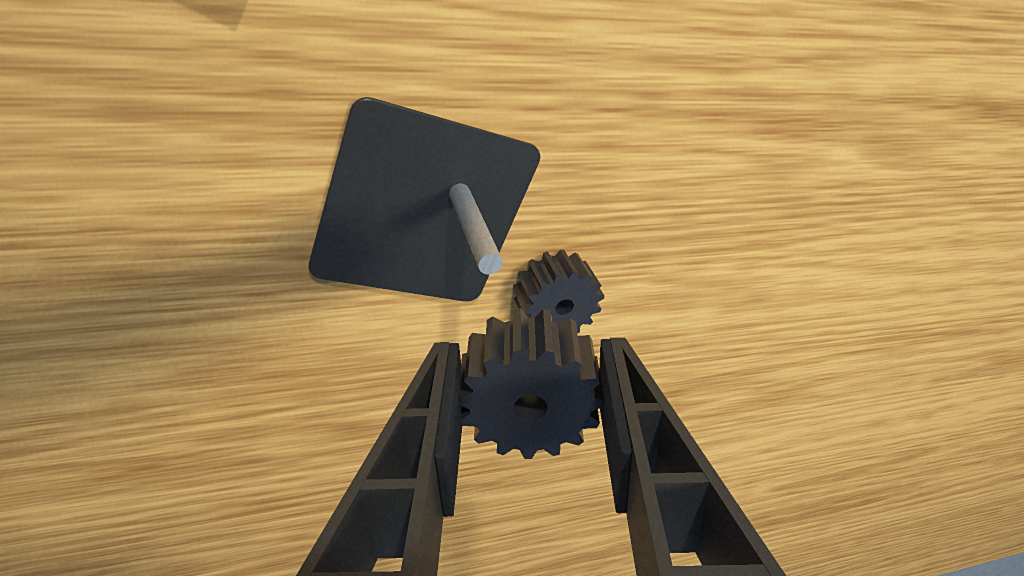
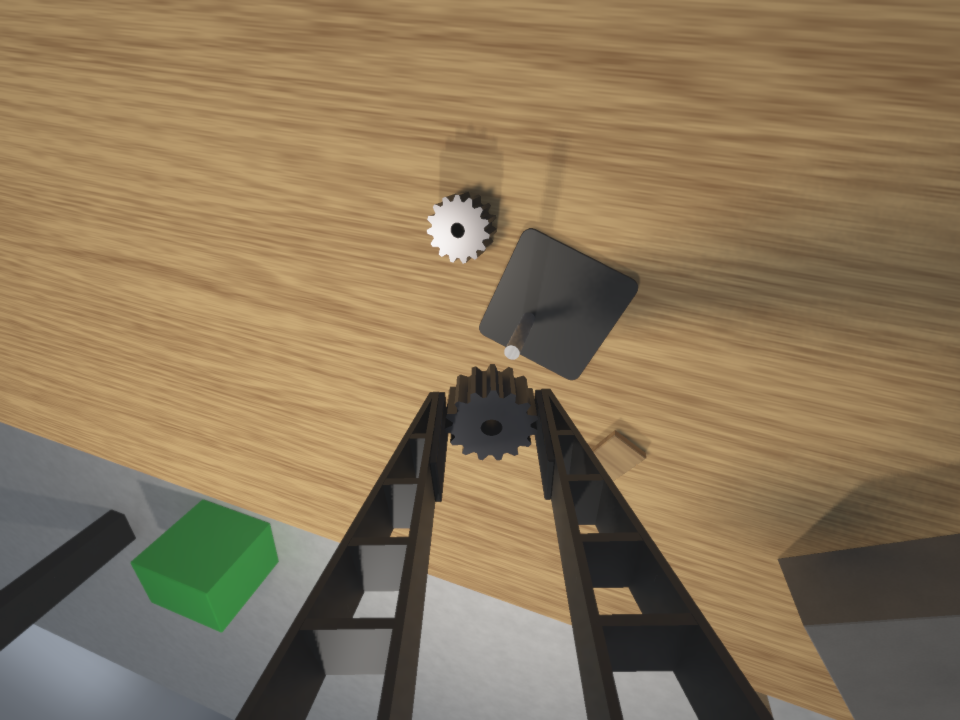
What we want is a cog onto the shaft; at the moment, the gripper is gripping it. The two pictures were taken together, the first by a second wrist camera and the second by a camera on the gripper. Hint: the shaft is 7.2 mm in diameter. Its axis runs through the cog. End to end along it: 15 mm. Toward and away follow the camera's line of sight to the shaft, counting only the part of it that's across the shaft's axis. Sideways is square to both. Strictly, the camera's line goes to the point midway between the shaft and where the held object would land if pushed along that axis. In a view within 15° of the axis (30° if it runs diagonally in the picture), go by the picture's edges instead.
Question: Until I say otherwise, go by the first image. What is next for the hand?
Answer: Tilt the cog's rear end 14 degrees right and 10 degrees farther from the camera, pivoting on its leading end. Shift the cog 1.1 mm right. Then guide it straight on.
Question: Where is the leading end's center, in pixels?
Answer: (529, 363)
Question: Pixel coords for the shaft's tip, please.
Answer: (490, 264)
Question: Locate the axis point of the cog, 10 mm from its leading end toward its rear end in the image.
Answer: (530, 391)
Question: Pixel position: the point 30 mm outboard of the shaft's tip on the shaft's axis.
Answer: (519, 330)
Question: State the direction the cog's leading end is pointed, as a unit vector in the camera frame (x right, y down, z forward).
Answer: [0.00, -0.55, 0.84]
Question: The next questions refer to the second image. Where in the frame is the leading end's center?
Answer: (490, 399)
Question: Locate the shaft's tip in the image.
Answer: (511, 352)
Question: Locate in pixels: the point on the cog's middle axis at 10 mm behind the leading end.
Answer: (491, 417)
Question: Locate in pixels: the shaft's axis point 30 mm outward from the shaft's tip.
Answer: (495, 385)
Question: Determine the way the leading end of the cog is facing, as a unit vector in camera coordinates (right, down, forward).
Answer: [0.00, -0.55, 0.84]
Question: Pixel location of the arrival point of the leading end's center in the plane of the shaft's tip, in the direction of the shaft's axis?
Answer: (513, 351)
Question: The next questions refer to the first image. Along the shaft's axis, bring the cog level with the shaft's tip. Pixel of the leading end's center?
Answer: (487, 266)
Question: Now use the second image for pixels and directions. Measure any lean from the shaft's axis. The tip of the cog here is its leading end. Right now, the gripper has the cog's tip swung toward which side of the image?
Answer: Left
